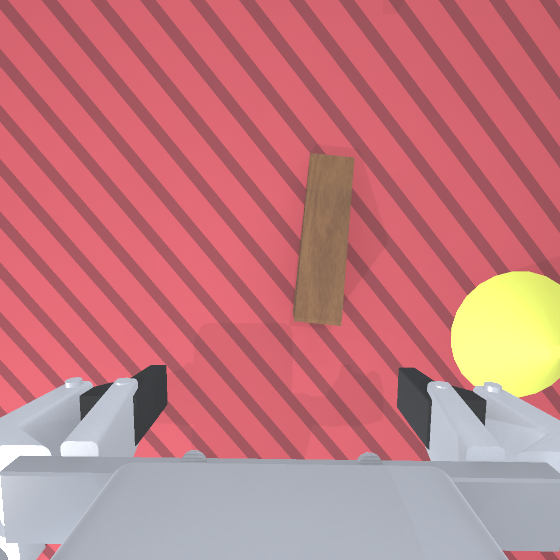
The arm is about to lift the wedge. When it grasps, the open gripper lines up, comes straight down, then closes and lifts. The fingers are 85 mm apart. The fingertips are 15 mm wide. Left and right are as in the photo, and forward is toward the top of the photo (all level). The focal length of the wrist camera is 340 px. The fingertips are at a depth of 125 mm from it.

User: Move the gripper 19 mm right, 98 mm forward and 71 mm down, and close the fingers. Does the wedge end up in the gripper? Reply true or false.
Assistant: false

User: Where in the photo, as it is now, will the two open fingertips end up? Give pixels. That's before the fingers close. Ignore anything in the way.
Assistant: (239, 160) and (394, 160)

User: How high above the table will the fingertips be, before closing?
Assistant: 16 mm
